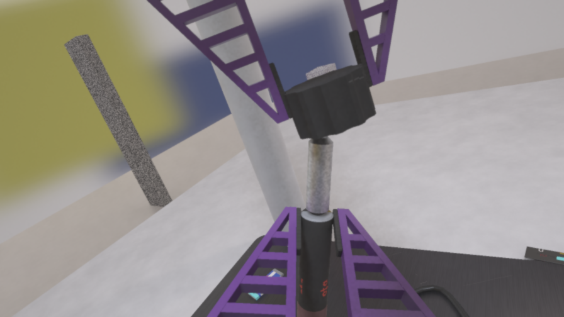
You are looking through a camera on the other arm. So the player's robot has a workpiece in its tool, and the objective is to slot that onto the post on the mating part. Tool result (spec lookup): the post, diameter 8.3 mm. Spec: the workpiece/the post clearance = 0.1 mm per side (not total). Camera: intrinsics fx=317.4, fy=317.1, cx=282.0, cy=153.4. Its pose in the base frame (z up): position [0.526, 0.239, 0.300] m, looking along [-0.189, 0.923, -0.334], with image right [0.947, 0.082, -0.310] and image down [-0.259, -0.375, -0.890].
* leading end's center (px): [336, 122]
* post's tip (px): [321, 136]
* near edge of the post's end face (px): [320, 138]
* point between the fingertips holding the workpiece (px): [329, 101]
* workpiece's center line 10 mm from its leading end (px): [326, 93]
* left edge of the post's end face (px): [314, 136]
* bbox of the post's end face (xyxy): [314, 134, 328, 138]
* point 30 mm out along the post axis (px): [326, 41]
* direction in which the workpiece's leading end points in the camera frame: [0.35, 0.89, 0.28]
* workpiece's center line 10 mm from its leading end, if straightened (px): [338, 91]
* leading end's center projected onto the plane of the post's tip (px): [335, 137]
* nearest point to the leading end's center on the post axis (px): [321, 122]
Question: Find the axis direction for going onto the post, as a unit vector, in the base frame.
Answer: [-0.32, -0.10, -0.94]
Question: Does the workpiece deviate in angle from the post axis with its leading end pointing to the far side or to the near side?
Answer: far side
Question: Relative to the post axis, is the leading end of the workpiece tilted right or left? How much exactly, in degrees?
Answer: right, 21°
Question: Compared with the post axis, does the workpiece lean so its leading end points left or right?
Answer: right
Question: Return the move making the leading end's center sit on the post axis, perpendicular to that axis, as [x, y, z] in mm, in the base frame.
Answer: [-4.4, 0.6, 1.4]
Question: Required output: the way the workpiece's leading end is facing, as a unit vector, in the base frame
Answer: [0.05, -0.04, -1.00]
